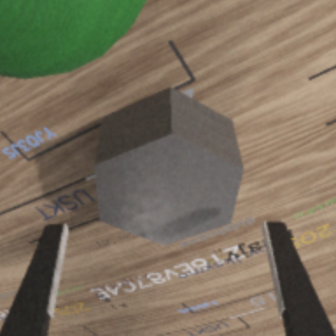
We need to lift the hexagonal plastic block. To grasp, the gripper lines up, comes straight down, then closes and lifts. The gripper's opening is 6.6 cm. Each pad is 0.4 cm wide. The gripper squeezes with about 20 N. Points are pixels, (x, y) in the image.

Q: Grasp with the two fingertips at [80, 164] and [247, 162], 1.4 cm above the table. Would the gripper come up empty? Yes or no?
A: No
